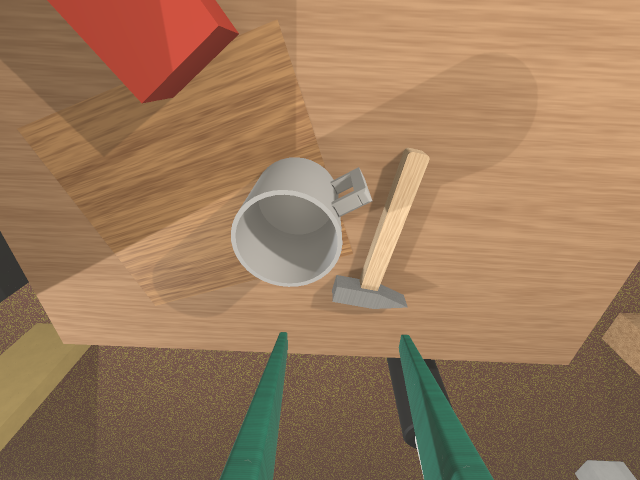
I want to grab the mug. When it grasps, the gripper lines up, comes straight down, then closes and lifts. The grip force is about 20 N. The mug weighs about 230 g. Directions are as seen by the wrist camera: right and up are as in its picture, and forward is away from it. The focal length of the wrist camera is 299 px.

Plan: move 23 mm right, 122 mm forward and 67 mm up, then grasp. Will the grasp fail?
No

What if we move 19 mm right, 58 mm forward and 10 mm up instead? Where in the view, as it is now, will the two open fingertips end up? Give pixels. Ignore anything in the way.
[325, 295] and [405, 296]

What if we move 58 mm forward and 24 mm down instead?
[297, 345] and [376, 347]

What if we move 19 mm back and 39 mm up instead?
[282, 259] and [412, 262]

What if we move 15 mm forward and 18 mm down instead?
[290, 363] and [392, 365]
